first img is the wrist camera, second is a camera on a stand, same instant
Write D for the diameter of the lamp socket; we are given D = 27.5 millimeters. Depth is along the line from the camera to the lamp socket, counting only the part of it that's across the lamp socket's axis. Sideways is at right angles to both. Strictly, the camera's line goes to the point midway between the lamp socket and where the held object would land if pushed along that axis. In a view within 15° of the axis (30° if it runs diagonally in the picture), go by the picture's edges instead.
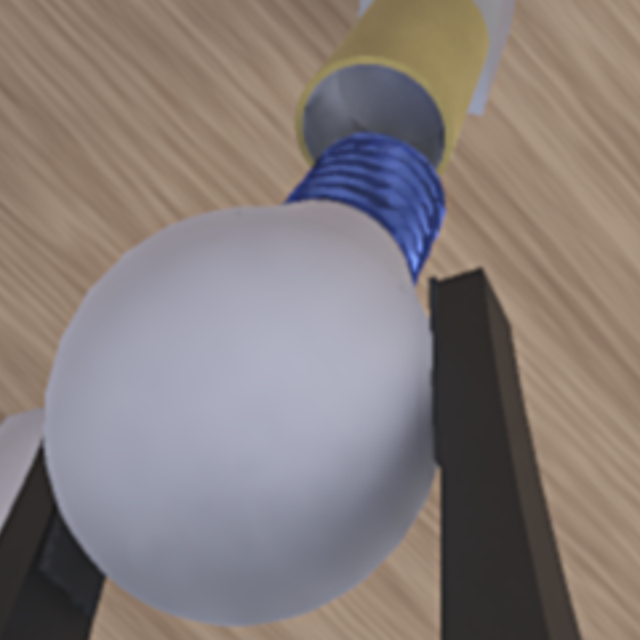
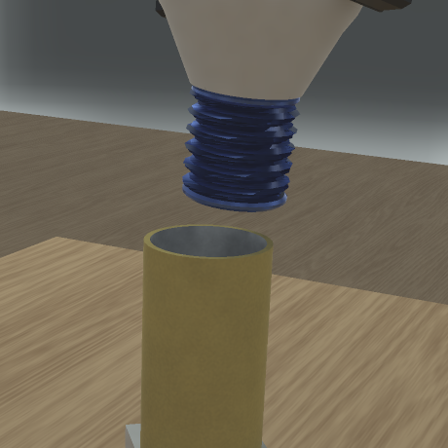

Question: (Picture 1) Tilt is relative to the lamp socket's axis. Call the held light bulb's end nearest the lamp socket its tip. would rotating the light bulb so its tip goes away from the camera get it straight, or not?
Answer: yes
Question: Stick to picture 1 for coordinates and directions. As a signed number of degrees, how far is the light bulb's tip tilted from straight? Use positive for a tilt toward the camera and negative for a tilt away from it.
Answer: +4°
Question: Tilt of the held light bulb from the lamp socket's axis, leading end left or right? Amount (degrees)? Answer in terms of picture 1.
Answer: right, 3°
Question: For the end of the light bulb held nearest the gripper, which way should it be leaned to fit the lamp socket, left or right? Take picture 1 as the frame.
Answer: right
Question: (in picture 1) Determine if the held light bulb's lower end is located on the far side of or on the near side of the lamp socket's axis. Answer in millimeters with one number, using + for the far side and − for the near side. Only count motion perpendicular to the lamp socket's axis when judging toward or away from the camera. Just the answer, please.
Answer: +5.4
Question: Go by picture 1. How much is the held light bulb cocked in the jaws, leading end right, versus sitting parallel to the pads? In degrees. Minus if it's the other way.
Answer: +12
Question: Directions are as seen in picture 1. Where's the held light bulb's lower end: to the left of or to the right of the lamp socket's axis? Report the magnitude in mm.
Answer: right, 6.1 mm
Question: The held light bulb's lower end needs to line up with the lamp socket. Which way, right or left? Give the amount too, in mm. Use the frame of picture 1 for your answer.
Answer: left, 6.1 mm
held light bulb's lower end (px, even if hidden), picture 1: (379, 193)
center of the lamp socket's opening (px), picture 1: (373, 132)
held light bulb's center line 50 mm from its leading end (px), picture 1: (271, 369)
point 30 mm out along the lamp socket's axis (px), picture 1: (330, 208)
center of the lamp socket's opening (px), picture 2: (208, 240)
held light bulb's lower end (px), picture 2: (234, 196)
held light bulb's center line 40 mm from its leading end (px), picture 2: (253, 24)
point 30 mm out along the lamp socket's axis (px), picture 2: (213, 112)
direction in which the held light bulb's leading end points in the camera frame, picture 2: [-0.12, 0.92, 0.36]
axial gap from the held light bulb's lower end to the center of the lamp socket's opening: 9.5 mm
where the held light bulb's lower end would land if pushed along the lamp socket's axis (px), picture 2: (232, 235)
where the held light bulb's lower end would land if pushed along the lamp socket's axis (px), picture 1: (390, 170)
